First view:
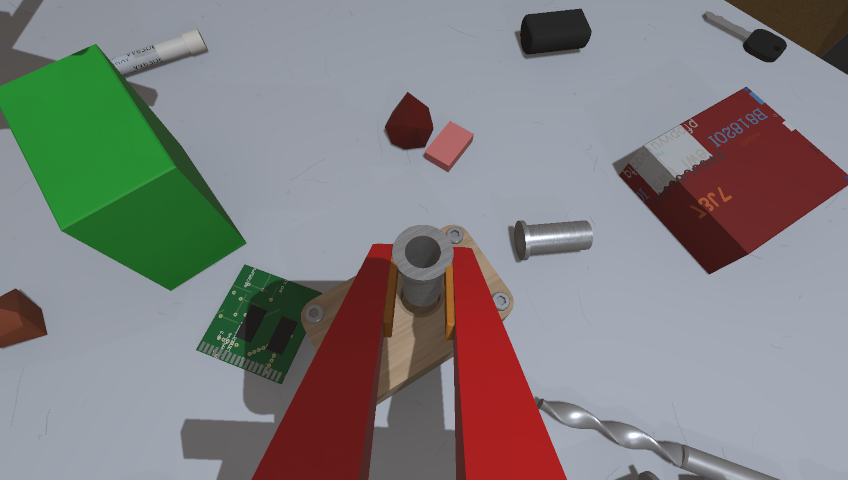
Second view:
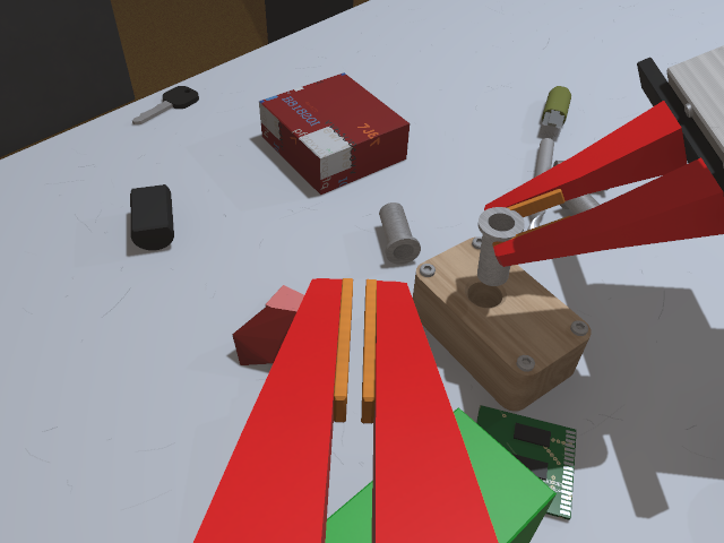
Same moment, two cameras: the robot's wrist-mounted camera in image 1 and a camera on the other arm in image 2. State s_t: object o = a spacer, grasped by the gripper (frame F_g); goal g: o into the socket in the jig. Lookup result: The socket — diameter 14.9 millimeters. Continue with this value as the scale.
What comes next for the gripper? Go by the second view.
Tilt the spacer's top 3° right, pivoting on its lower end. Shift the spacer 1.1 mm left and 0.9 mm towards the camera. Then guide it straight in.
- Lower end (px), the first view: (421, 288)
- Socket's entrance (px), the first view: (420, 293)
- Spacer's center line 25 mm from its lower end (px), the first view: (422, 258)
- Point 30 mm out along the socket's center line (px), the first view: (421, 265)
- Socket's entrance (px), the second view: (485, 292)
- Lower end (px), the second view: (492, 274)
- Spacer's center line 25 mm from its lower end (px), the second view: (500, 230)
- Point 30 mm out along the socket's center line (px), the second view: (498, 241)
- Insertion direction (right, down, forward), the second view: [-0.03, 0.69, 0.72]
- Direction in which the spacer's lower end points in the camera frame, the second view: [0.03, 0.68, 0.73]
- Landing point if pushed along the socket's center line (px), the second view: (488, 291)
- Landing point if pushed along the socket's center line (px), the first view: (421, 297)
